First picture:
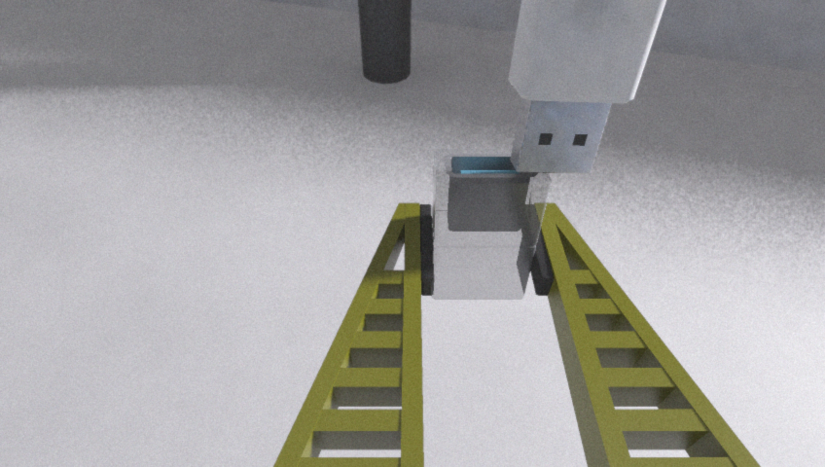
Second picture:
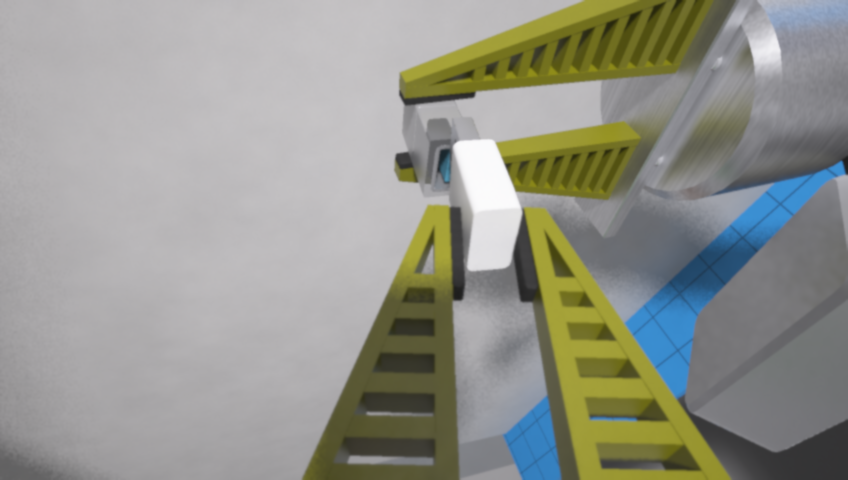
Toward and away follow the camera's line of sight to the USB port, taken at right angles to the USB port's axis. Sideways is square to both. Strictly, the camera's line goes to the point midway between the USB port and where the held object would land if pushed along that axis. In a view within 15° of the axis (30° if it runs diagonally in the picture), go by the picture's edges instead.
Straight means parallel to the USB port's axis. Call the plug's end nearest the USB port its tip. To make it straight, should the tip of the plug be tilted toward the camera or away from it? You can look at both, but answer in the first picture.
The tip should be tilted 6.6° away from the camera.
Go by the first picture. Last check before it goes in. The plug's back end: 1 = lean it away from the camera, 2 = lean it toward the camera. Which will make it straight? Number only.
2
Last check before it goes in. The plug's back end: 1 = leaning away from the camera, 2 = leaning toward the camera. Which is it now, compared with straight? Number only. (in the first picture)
1
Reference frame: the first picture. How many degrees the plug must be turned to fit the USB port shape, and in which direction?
3.6° clockwise
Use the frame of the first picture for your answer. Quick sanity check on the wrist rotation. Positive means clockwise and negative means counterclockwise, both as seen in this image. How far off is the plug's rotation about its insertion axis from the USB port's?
-3.6°
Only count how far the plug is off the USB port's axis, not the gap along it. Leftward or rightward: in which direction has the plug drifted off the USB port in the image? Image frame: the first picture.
Rightward
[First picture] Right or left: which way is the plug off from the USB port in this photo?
It's off to the right.
